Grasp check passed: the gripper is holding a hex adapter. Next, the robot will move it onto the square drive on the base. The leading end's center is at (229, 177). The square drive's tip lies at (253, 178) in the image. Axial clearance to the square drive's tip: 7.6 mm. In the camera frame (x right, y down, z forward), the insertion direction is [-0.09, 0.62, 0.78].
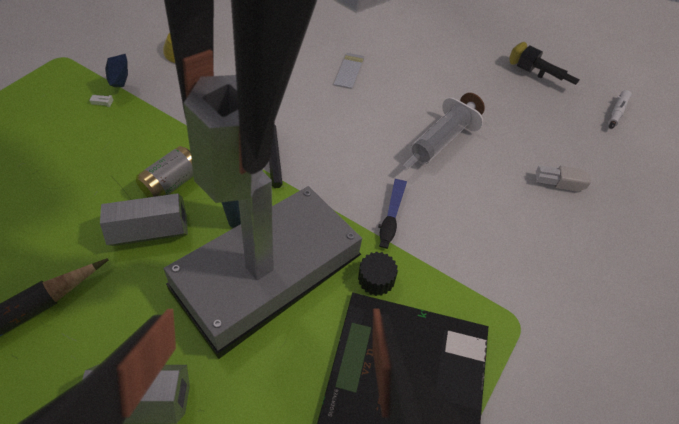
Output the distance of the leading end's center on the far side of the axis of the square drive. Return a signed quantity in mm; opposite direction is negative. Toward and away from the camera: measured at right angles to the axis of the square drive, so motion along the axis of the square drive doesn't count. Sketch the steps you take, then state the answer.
Leading end at (229, 177), square drive at (253, 178)
Gap along the axis ≈ 7.6 mm
Pushed straight on, it lands at (230, 188)
Its miss has a component of 7.7 px to the near side
Scale that way ≈ 1.57 px/mm
Offset = 7.7 / 1.57 = 4.9 mm
So: -4.9
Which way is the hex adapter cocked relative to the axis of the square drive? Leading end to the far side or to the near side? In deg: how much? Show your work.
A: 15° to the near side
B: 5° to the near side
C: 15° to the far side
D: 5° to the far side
If it were straight, the hex adapter would be seen about 42° from end-on
It's seen about 37° from end-on
Its rear end leans 42 - 37 = 5° to the near side, so its leading end points to the far side
So: D
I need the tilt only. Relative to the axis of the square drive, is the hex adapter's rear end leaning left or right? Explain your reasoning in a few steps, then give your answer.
Leading end at (229, 177)
30 mm back along its center line: (227, 133)
If it were straight, that would be at (223, 128)
The difference has a component of 3.9 px right
At about 2.48 px/mm, that's 3.9 / 2.48 = 1.6 mm
Its rear end leans asin(1.6 / 30) = 3° that way, so its leading end points left
So: right
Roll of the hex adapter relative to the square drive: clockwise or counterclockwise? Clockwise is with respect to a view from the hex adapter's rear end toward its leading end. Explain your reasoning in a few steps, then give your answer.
Across its leading end, its midline runs from (204, 192) to (251, 163)
Matched to the square drive, that would run from (203, 190) to (253, 164)
So it's rolled about 5° counterclockwise
So: counterclockwise
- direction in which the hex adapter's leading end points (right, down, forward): [-0.16, 0.54, 0.82]
